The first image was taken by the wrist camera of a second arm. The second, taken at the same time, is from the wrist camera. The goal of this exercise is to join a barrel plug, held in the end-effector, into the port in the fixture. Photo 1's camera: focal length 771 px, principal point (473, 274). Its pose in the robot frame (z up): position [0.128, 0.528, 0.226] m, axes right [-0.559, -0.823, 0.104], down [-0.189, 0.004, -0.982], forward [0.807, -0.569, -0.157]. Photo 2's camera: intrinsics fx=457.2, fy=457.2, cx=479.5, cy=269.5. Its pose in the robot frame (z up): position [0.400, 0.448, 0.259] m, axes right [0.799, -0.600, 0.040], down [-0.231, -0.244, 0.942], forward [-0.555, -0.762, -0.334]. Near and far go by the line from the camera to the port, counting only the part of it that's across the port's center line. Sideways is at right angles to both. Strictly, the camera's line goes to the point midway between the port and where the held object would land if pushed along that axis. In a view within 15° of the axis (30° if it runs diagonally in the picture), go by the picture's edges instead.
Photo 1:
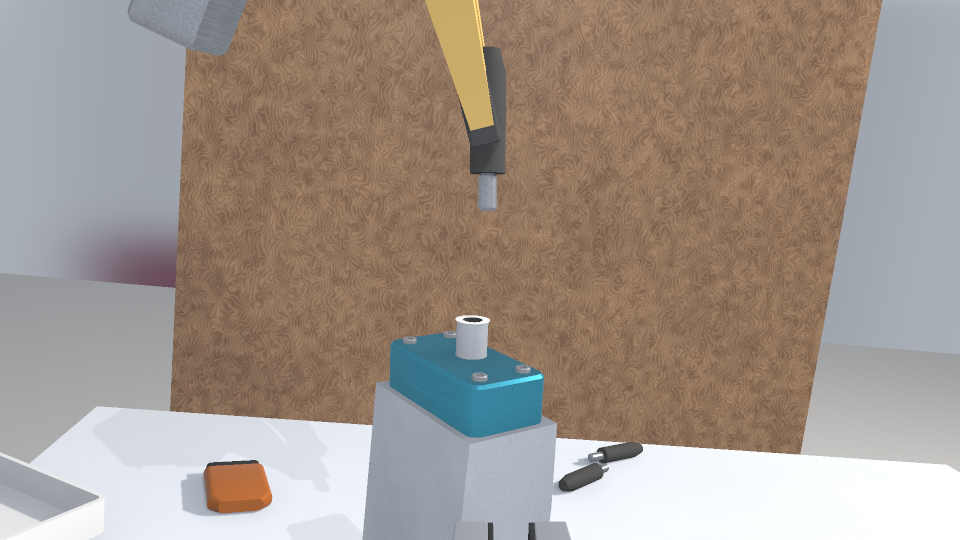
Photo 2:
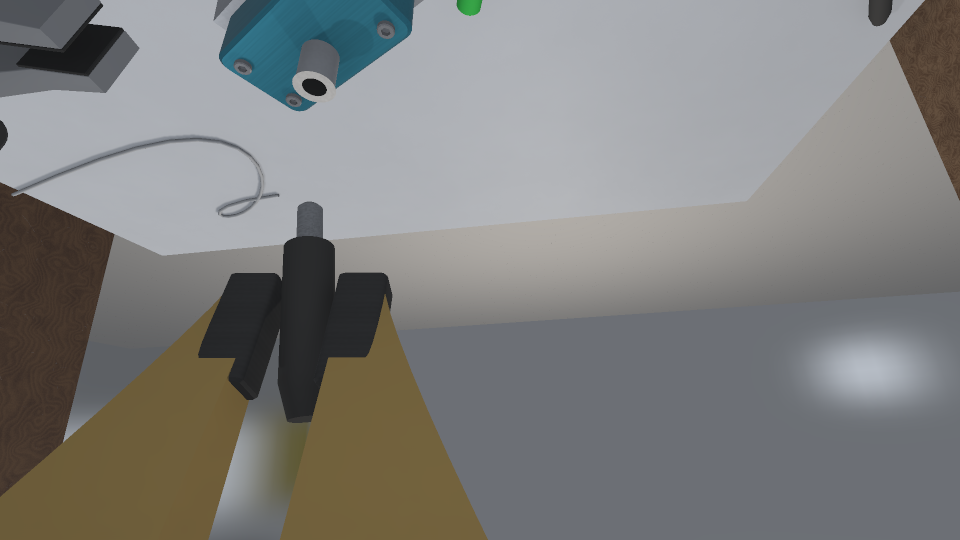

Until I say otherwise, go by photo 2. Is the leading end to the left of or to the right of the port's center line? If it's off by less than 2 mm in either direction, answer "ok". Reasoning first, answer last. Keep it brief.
Leading end at (310, 206), port at (314, 87)
Gap along the axis ≈ 32.8 mm
Pushed straight in, it lands at (329, 95)
Its miss has a component of 16.2 px to the right
Scale that way ≈ 4.27 px/mm
Offset = 16.2 / 4.27 = 3.8 mm
So: right
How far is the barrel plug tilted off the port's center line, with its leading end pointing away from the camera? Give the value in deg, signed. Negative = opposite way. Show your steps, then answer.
If it were straight, the barrel plug would be seen about 61° from end-on
It's seen about 56° from end-on
Its rear end leans 61 - 56 = 5° nearer to the camera, so its leading end points further from the camera
So: +5
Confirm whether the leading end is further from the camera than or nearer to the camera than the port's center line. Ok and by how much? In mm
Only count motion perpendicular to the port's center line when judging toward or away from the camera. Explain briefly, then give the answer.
Photo 2: leading end at (310, 206), port at (314, 87)
Photo 1: leading end at (487, 210), port at (472, 319)
Let g be the gap along the axis, d the offset away from photo 2's camera, and s the offset to the right in photo 2
s ≈ 3.8 mm
In photo 2 it looks 25.4 mm out along the axis: 0.75 g + 0.66 d - 0.01 s = 25.4
In photo 1 it looks 32.5 mm out along the axis: 0.97 g - 0.12 d + 0.23 s = 32.5
Solving: g = 32.8 mm, d = 1.3 mm
So: further, 1.3 mm
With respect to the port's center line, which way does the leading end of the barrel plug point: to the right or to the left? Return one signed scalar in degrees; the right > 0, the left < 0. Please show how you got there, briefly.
Leading end at (310, 206)
30 mm back along its center line: (308, 330)
If it were straight, that would be at (288, 333)
The difference has a component of 18.5 px to the right
At about 5.27 px/mm, that's 18.5 / 5.27 = 3.5 mm
Its rear end leans asin(3.5 / 30) = 7° that way, so its leading end points to the left
So: -7
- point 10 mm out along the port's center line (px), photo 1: (474, 287)
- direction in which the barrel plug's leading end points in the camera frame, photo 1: [-0.01, 1.00, 0.05]
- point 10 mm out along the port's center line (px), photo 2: (308, 118)
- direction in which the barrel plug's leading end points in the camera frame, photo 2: [-0.14, -0.89, 0.43]
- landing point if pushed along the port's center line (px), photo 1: (482, 317)
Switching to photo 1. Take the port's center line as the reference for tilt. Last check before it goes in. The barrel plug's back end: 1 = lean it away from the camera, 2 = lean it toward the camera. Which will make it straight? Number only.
2
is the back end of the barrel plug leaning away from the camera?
yes
